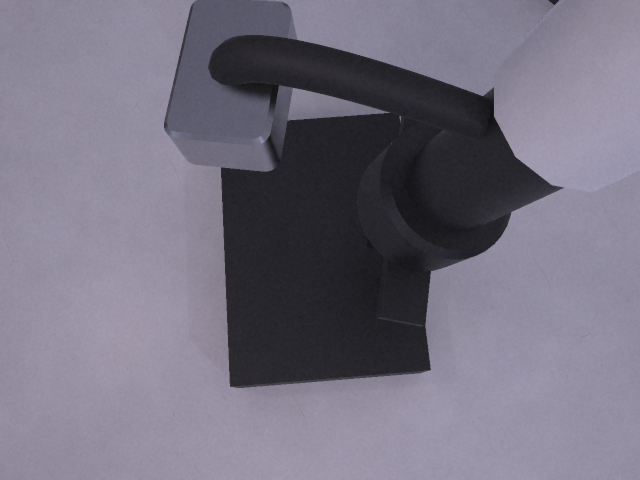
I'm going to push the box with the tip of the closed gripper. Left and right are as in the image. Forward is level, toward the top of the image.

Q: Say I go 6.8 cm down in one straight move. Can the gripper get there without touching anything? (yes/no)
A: no
